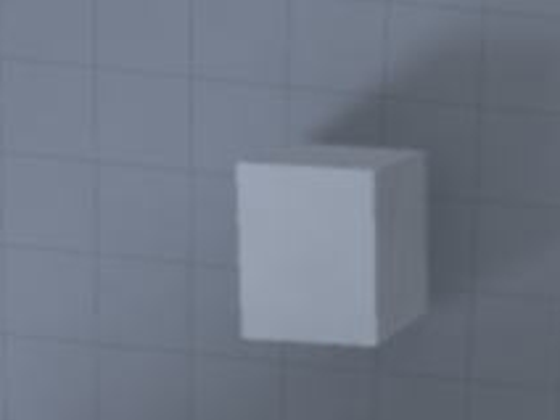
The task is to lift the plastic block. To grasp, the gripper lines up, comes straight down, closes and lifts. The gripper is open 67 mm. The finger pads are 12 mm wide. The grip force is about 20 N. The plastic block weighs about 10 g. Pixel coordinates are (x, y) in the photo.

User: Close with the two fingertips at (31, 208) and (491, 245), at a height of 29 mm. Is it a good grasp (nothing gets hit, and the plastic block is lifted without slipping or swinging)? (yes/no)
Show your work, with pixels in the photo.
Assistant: Way in: clear.
Between the pads: nothing. They close 10 mm short of it.
Answer: no
